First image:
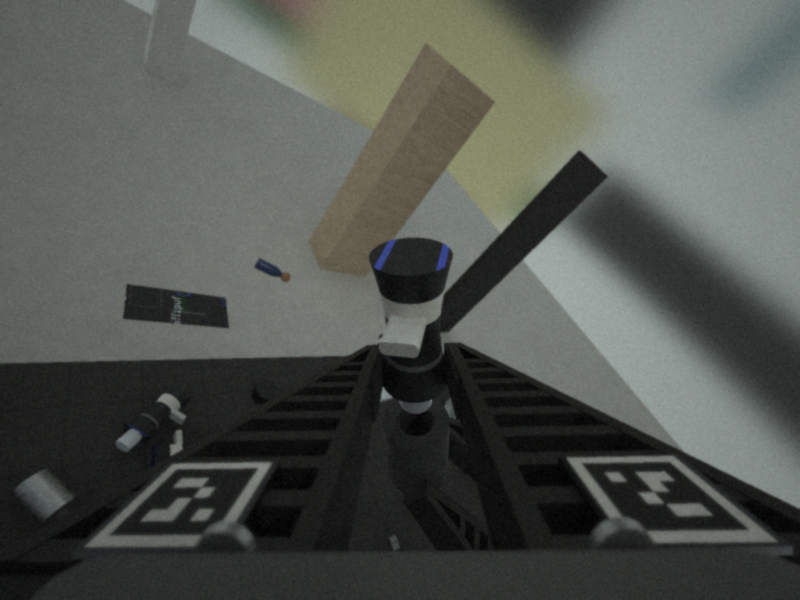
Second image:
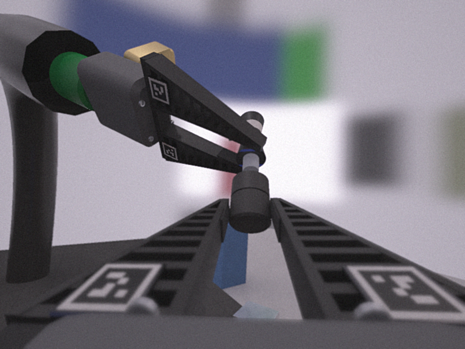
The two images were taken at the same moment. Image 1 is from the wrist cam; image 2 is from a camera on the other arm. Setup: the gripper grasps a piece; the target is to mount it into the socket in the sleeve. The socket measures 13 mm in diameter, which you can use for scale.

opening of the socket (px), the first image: (416, 419)
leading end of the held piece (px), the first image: (415, 401)
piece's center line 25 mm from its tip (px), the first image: (413, 346)
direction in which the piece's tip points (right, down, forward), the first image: [0.05, 0.83, 0.55]
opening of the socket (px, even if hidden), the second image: (250, 182)
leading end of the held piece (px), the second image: (250, 171)
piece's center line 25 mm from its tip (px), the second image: (251, 146)
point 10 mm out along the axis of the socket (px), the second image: (250, 171)
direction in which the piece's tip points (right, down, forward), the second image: [-0.07, 0.76, -0.65]
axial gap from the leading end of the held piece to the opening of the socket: 10 mm
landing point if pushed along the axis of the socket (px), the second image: (250, 182)
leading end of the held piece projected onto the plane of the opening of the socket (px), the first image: (416, 419)

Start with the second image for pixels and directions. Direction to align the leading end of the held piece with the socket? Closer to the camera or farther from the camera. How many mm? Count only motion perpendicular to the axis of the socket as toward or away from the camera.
0 mm

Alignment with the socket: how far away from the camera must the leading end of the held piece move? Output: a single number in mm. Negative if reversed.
0
